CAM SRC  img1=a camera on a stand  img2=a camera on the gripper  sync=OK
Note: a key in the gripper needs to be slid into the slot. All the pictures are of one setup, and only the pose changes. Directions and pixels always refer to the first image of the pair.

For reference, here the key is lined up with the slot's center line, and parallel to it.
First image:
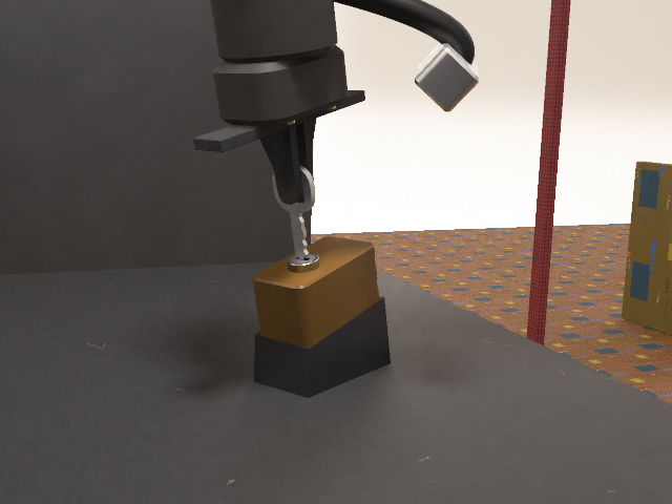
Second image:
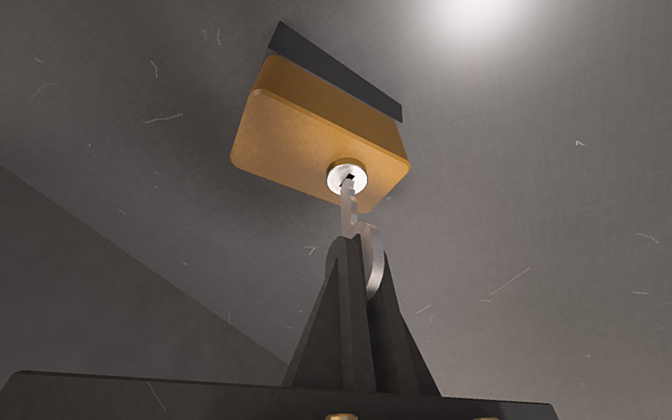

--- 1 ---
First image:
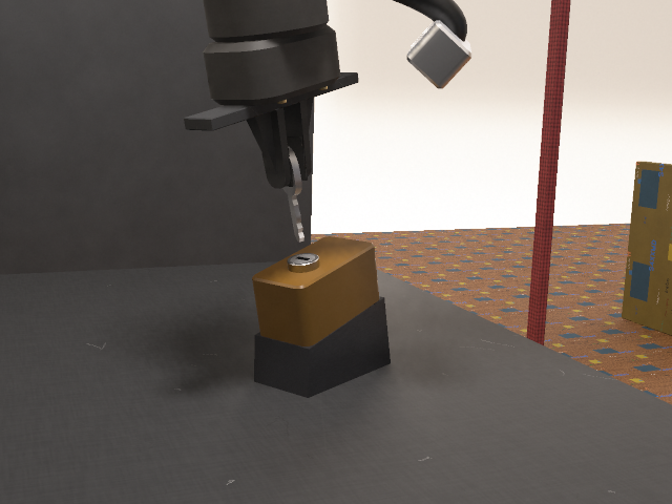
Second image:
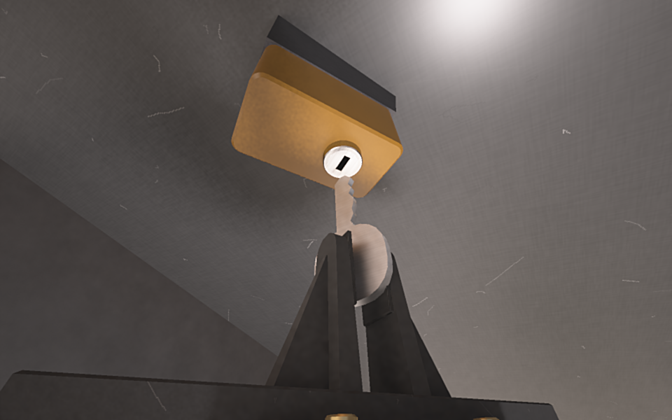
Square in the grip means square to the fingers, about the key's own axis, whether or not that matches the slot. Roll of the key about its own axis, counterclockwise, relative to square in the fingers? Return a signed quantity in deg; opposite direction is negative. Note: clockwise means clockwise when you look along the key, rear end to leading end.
-28
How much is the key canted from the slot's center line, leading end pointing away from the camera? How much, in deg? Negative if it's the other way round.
0
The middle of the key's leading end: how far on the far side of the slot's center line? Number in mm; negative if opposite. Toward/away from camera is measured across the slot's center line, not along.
0.0
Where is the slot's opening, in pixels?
(302, 258)
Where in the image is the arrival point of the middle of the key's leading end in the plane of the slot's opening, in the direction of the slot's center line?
(302, 258)
